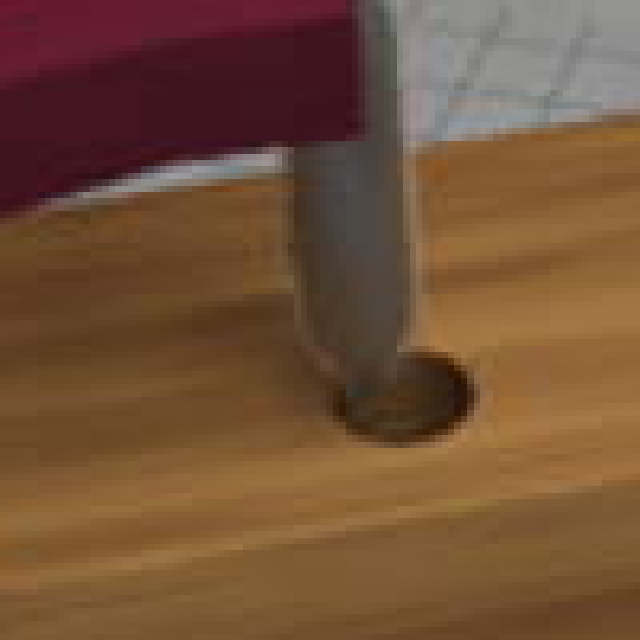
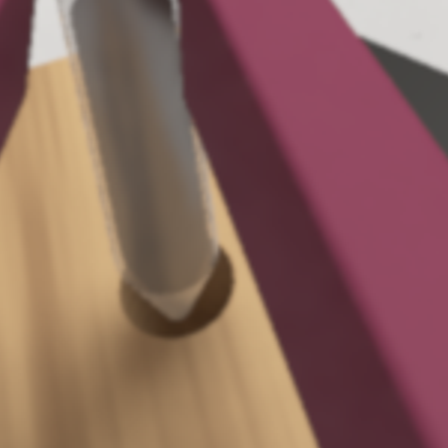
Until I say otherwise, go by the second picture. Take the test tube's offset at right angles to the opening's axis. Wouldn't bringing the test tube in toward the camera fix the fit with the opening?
No

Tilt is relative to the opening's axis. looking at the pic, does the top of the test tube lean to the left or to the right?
right

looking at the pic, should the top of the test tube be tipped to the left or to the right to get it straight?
left
